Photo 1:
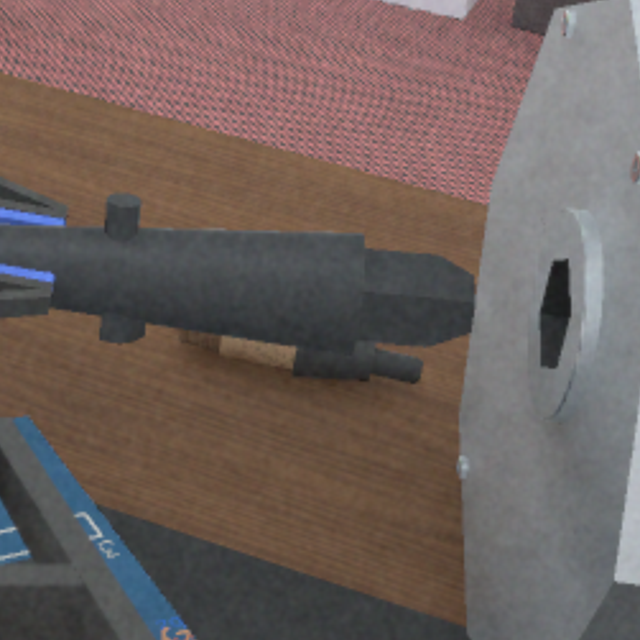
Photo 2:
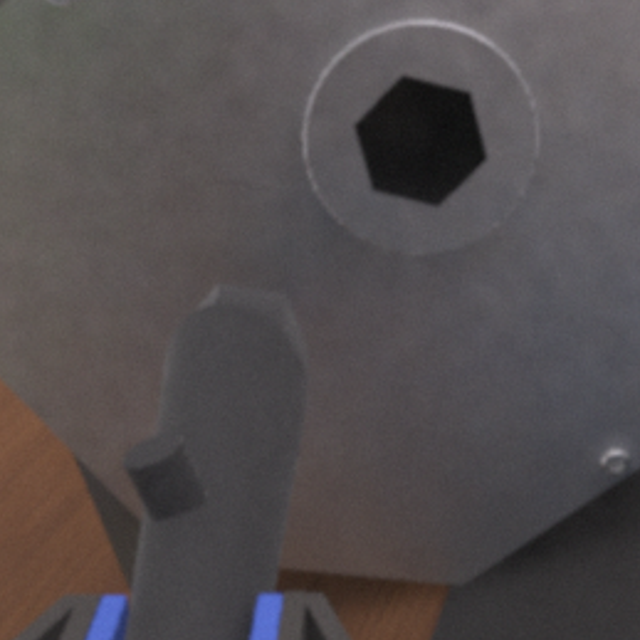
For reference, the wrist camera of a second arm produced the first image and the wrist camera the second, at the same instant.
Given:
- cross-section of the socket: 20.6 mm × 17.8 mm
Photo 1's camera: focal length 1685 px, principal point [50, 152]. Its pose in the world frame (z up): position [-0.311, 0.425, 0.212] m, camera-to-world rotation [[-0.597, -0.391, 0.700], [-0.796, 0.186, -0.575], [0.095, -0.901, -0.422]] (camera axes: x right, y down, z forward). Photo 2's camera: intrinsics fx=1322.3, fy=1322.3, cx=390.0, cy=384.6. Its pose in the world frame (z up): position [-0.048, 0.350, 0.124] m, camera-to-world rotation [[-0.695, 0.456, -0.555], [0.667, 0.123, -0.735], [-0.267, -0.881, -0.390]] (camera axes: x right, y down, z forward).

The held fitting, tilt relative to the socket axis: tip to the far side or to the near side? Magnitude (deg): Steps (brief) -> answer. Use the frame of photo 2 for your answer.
If it were straight, the held fitting would be seen about 21° from end-on
It's seen about 24° from end-on
Its rear end leans 24 - 21 = 3° to the far side, so its tip points to the near side
So: 3 degrees to the near side
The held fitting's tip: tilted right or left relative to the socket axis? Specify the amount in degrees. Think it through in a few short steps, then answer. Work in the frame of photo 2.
Tip at [247, 322]
50 mm back along its center line: [219, 491]
If it were straight, that would be at [211, 475]
The difference has a component of 9.1 px right
At about 8.61 px/mm, that's 9.1 / 8.61 = 1.1 mm
Its rear end leans asin(1.1 / 50) = 1° that way, so its tip points left
So: 1 degree left
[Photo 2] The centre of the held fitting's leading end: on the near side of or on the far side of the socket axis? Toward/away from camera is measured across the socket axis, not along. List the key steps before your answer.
Photo 2: tip at [247, 322], socket at [421, 142]
Photo 1: tip at [469, 305], socket at [554, 313]
Let g be the gap along the axis, d the offset away from photo 2's camera, and s the offset to the right in photo 2
s ≈ -23.7 mm
In photo 2 it looks 22.1 mm out along the axis: 0.23 g + 0.94 d + 0.25 s = 22.1
In photo 1 it looks 15.2 mm out along the axis: 0.97 g + 0.18 d - 0.16 s = 15.2
Solving: g = 6.5 mm, d = 28.2 mm
So: far side
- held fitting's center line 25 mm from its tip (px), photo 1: [334, 292]
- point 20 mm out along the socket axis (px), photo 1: [432, 297]
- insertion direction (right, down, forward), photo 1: [0.99, 0.13, -0.05]
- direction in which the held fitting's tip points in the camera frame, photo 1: [0.99, 0.09, -0.07]
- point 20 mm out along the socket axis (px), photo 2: [426, 176]
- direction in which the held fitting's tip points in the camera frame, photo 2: [-0.03, -0.44, 0.90]
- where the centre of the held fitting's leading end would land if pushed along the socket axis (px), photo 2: [250, 307]
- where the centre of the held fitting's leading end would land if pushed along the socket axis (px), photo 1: [504, 309]
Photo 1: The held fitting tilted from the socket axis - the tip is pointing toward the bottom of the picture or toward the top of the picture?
up
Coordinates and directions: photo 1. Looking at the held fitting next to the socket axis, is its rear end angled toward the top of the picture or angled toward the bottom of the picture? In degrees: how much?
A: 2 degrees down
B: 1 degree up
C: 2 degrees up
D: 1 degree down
A
